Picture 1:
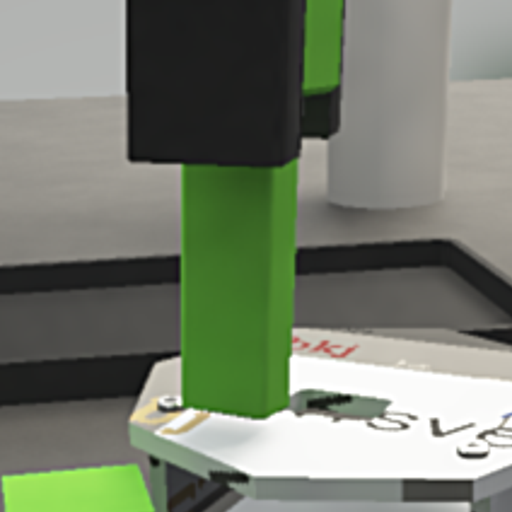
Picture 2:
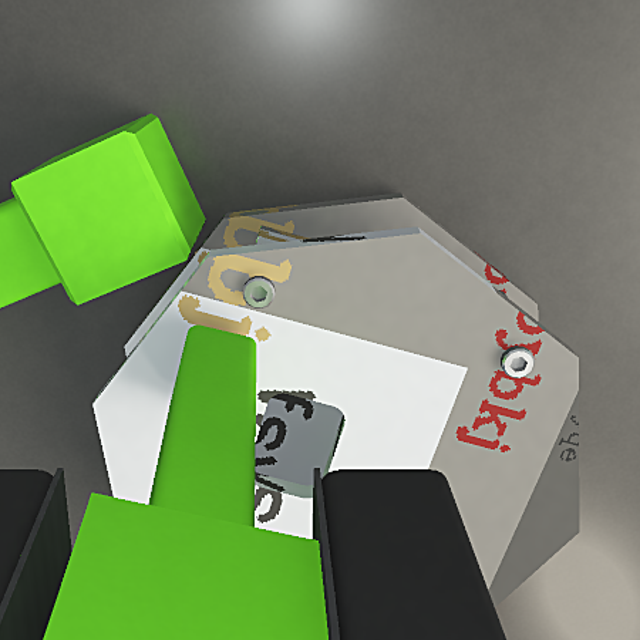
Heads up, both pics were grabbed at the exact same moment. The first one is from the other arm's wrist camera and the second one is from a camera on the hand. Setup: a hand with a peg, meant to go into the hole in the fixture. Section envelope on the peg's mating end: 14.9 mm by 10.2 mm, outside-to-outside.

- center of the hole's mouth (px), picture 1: (334, 404)
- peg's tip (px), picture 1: (235, 406)
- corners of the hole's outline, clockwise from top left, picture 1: (269, 409), (302, 386), (398, 399), (369, 423)
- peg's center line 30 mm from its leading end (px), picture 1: (239, 209)
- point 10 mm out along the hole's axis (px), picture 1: (334, 344)
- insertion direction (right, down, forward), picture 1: [0.04, 0.92, 0.40]
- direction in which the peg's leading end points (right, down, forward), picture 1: [-0.01, 0.94, 0.35]
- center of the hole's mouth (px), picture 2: (295, 447)
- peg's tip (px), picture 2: (212, 375)
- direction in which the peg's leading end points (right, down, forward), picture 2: [0.00, -0.37, 0.93]
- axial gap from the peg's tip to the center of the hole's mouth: 3.2 mm
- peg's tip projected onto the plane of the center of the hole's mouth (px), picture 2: (215, 365)
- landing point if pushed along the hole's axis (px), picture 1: (235, 426)
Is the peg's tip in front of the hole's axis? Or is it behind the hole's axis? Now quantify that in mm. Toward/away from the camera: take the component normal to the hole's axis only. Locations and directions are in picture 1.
in front, 9.5 mm
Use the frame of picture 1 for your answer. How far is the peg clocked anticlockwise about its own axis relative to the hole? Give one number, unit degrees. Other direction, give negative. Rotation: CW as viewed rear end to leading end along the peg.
0
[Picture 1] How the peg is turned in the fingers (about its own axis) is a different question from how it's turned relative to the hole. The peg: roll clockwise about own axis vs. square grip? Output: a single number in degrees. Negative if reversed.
14
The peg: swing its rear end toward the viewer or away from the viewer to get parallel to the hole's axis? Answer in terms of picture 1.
toward
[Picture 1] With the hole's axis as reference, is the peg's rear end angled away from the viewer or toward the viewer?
away
